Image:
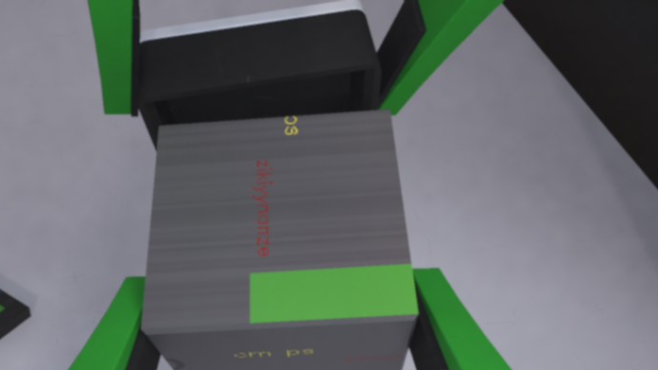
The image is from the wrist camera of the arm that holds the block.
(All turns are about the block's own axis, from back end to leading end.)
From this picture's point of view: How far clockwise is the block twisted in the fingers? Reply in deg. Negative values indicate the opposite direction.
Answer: -4
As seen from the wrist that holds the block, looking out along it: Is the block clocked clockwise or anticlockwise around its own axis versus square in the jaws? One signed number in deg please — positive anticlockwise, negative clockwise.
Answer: 4
